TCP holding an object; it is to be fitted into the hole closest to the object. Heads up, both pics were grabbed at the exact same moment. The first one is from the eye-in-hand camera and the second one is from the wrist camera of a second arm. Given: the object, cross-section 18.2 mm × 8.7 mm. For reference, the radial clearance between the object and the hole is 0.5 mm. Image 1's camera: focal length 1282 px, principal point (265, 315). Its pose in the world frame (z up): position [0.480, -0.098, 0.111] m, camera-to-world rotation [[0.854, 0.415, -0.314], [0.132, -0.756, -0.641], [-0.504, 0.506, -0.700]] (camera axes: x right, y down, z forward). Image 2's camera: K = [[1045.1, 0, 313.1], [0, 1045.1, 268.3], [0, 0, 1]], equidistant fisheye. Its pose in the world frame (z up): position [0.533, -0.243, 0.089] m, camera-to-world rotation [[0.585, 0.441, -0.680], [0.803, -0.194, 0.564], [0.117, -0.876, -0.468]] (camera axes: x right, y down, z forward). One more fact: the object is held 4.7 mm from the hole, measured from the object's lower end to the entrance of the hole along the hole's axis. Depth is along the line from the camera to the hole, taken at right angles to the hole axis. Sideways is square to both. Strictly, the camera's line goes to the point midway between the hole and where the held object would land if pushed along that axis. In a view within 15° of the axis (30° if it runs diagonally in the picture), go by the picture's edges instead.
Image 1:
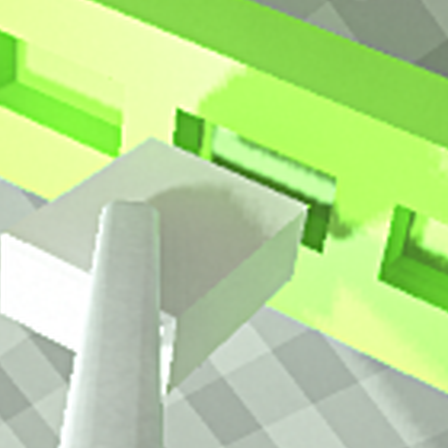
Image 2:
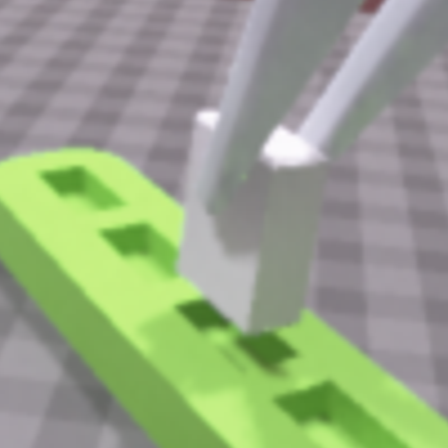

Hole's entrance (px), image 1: (249, 180)
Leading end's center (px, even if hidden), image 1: (225, 203)
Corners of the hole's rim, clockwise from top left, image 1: (176, 106), (338, 177), (322, 254), (168, 183)
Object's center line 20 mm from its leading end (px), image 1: (109, 294)
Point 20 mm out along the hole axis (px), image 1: (137, 274)
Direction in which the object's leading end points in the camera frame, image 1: [0.49, -0.47, 0.73]
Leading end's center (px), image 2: (236, 300)
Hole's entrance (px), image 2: (234, 329)
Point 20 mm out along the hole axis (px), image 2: (247, 199)
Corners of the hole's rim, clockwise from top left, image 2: (170, 304), (227, 291), (302, 355), (242, 373)
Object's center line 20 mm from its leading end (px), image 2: (256, 165)
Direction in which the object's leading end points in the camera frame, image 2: [-0.16, 0.88, 0.44]
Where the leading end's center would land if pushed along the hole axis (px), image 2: (233, 330)
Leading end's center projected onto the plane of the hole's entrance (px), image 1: (250, 183)

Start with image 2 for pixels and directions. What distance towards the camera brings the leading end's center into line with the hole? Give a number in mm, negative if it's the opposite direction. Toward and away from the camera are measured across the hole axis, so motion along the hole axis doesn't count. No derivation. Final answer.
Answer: -0.3

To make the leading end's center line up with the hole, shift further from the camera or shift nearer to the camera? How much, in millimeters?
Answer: Further, 0.3 mm

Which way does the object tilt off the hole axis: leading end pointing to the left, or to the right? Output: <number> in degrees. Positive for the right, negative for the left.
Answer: -3

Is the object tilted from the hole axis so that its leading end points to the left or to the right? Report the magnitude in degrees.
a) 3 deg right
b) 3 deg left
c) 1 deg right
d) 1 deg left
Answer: b

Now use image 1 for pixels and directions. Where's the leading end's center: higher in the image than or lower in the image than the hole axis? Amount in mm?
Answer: Lower, 0.3 mm

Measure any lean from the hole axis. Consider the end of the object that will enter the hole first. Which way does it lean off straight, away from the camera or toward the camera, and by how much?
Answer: Away from the camera, 3°

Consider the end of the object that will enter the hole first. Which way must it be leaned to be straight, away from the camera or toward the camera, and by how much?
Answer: Toward the camera, 3°
